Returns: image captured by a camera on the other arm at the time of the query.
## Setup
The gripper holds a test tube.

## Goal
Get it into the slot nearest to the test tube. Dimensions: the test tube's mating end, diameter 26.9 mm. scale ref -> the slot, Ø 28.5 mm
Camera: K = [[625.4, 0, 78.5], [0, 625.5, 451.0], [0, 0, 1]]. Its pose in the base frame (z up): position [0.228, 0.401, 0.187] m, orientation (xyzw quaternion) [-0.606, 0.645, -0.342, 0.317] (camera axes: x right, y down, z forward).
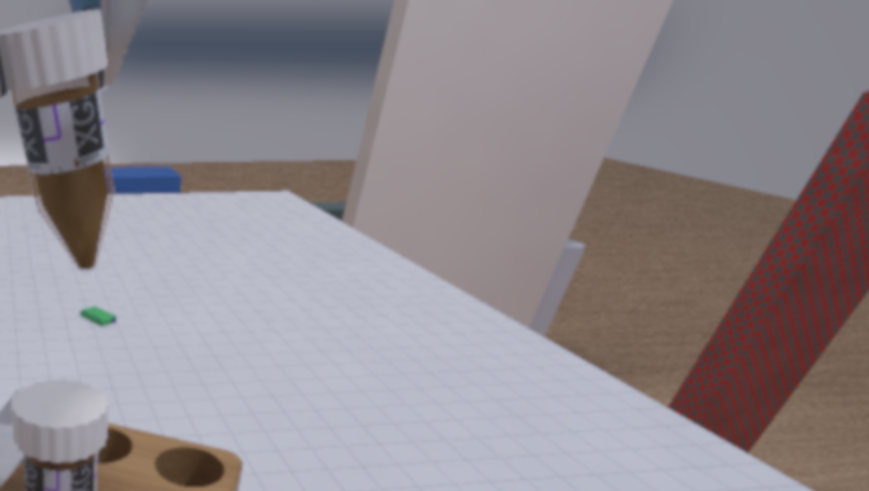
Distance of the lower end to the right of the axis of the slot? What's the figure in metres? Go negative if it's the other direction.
-0.006
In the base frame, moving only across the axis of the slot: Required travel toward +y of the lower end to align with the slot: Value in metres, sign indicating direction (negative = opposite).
-0.006
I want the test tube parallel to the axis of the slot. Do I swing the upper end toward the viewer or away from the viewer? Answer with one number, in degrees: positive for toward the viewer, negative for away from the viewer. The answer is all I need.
-3.7
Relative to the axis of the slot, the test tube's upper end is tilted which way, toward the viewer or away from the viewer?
toward
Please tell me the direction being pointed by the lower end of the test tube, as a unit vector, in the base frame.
[0.05, -0.19, -0.98]
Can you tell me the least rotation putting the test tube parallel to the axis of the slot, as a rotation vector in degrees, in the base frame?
[11, 3, 0]
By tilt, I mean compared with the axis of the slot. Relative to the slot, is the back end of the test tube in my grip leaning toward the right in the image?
No
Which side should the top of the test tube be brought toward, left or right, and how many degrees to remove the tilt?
Right, 10.5°
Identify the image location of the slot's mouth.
(99, 444)
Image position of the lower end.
(87, 268)
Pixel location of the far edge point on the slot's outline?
(99, 426)
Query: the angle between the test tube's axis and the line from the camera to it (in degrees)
68.7 deg
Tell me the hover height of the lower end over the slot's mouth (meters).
0.076 m
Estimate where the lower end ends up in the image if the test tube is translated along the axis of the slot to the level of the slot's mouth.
(85, 442)
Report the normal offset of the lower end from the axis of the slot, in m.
0.007 m
